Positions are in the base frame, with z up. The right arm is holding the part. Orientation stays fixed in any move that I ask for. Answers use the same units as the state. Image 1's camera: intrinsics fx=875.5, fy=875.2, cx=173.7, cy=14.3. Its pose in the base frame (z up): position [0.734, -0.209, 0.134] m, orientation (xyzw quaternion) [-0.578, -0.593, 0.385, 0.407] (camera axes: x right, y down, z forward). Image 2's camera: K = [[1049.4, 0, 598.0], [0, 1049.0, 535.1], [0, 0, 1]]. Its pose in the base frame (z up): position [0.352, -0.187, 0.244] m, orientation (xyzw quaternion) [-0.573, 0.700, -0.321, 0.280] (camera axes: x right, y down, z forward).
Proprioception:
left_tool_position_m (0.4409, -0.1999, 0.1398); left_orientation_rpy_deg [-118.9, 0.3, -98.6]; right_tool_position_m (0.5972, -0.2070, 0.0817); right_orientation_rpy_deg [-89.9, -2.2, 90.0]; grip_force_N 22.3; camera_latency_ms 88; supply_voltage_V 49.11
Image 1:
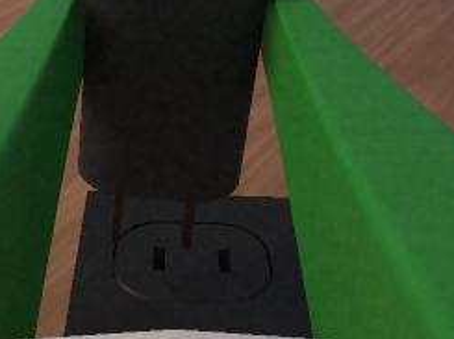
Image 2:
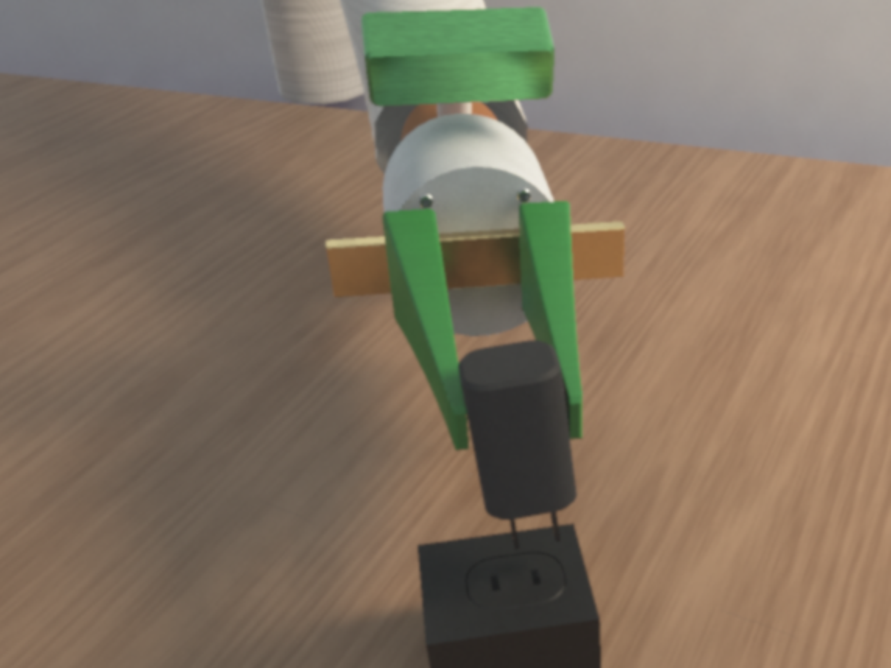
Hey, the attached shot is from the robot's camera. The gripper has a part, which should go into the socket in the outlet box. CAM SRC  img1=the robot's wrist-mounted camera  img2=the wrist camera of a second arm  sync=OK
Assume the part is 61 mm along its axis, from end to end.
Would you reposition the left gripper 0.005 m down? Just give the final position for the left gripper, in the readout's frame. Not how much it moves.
(0.4409, -0.1999, 0.1348)
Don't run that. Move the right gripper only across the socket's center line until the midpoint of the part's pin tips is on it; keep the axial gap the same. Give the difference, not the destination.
(-0.0060, 0.0081, 0.0000)
